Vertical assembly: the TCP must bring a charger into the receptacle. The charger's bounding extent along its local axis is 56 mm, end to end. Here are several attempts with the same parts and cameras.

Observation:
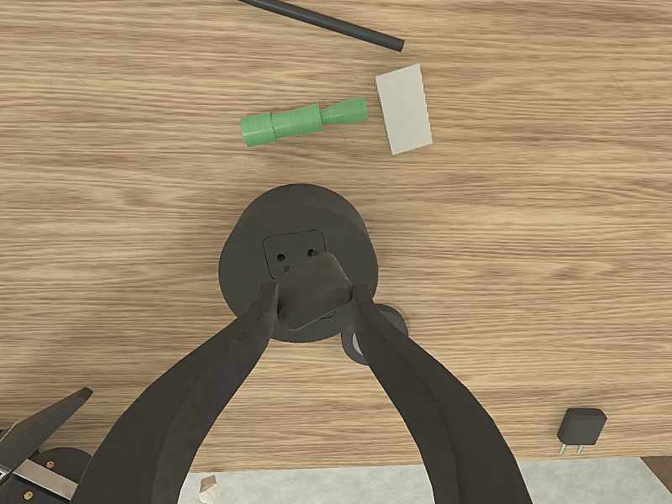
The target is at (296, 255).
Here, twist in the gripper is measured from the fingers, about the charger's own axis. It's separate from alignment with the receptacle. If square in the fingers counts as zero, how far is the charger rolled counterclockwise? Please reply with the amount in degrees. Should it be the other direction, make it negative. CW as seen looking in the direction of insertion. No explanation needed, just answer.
28

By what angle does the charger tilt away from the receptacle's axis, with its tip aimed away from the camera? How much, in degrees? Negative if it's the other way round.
4

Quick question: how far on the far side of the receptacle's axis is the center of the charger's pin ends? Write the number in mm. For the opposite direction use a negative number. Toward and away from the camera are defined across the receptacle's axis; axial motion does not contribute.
-2.8

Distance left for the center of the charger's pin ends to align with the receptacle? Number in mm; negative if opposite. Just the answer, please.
3.3

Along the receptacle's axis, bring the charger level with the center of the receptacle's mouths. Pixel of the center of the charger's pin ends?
(301, 252)

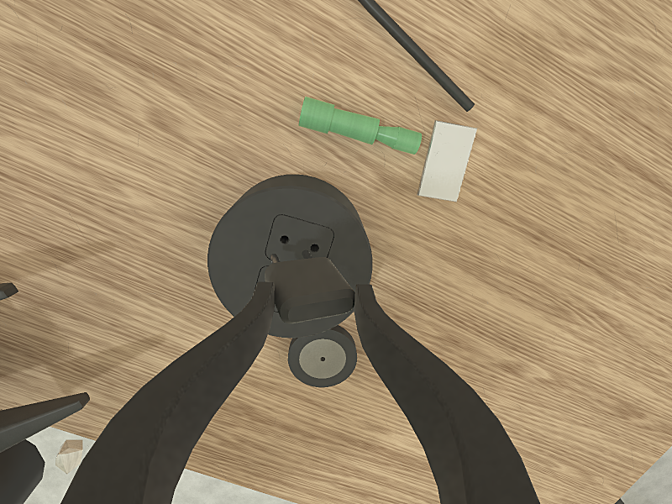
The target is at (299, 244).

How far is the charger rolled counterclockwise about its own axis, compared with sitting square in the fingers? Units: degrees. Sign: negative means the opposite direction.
-1

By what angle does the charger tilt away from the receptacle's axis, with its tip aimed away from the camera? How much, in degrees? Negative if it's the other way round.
-4

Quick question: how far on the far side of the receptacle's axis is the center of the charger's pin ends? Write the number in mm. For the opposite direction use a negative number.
3.5

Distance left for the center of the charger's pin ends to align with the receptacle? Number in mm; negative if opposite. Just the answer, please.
-4.7

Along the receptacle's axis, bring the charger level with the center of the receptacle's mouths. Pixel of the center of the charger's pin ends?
(290, 247)

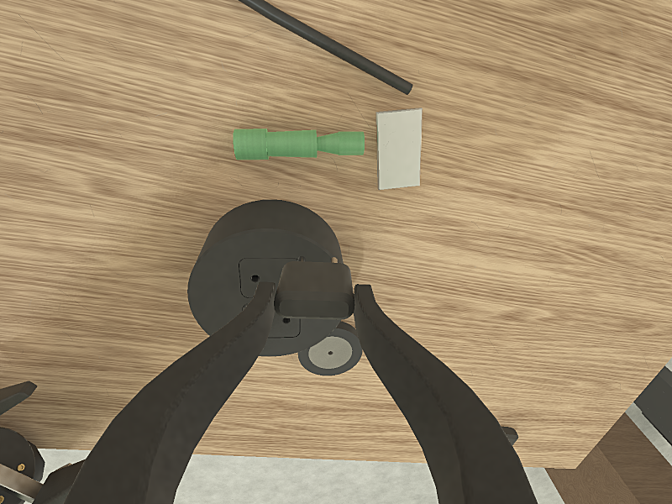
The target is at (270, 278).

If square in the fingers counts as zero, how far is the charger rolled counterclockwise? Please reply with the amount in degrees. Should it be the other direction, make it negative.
0

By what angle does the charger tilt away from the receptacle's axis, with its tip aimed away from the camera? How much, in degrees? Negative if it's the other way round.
8

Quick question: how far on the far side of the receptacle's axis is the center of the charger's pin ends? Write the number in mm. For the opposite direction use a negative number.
-18.8

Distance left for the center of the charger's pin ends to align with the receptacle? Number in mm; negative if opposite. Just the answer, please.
28.3

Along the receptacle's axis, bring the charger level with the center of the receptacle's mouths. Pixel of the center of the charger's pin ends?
(317, 253)

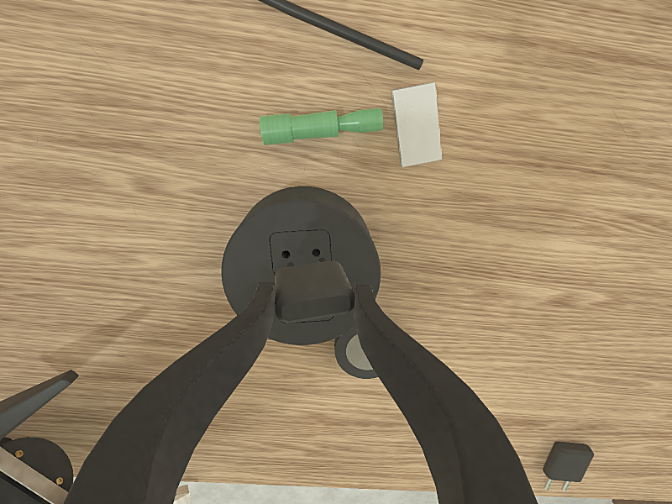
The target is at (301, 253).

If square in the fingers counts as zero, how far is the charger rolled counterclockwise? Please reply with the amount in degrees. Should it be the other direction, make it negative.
8

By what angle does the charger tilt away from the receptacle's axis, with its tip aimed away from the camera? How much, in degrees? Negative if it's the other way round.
1

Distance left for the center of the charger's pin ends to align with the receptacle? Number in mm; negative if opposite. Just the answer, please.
3.8

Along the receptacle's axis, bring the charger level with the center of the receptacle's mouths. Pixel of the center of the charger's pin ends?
(307, 254)

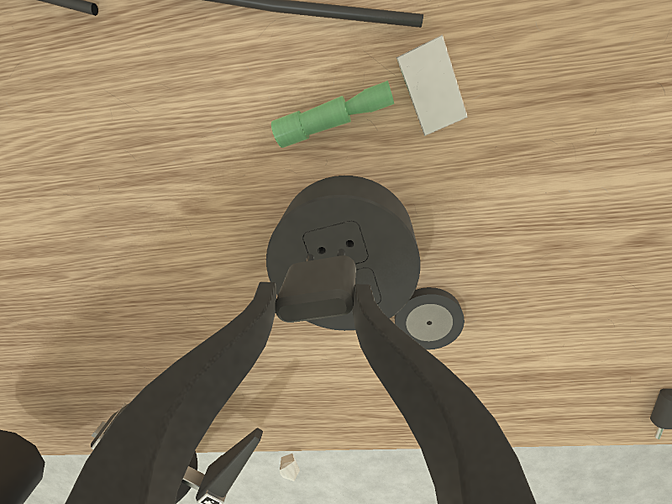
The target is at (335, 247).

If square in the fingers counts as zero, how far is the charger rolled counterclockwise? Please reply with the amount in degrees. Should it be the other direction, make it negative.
16

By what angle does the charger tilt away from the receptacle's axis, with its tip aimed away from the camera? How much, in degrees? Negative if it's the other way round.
0

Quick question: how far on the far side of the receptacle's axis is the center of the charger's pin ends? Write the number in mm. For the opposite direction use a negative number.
-4.1

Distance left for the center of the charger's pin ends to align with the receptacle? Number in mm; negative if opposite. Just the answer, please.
-4.9

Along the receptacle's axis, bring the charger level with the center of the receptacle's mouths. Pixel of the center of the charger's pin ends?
(329, 240)

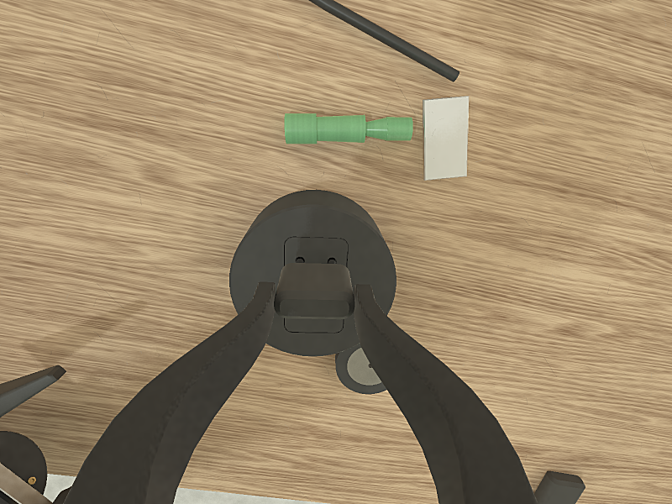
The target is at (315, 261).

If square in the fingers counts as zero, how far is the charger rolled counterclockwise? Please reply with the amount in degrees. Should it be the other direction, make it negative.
0

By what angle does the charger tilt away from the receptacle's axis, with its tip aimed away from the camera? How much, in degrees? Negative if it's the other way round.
0

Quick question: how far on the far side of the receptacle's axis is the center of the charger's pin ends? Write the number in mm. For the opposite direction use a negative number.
0.0

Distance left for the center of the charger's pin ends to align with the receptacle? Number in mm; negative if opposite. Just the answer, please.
0.0

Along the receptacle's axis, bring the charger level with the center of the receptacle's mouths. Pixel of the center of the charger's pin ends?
(315, 261)
